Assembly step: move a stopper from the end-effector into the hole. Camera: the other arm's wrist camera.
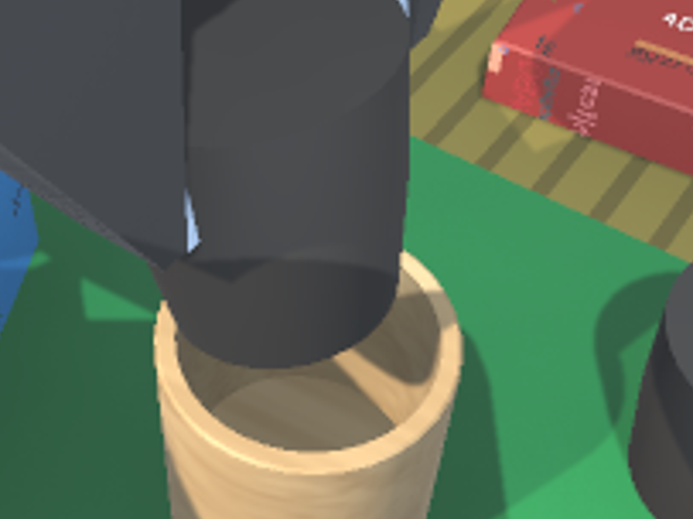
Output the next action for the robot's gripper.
Tilt the stopper's upper end 9 deg right and 8 deg to the near side, pivoting on its leading end. Shift the stopper 3.3 mm right and 2.7 mm to the near side. Then slide it straight in.
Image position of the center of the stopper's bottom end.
(282, 281)
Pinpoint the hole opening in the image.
(307, 334)
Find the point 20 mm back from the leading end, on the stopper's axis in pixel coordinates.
(259, 147)
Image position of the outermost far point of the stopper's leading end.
(289, 205)
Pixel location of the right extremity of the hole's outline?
(441, 342)
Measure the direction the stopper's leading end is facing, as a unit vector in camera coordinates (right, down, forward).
[0.15, 0.75, 0.64]
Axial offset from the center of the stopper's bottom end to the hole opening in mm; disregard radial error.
6.6 mm
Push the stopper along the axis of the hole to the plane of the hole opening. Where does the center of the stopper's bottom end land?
(281, 315)
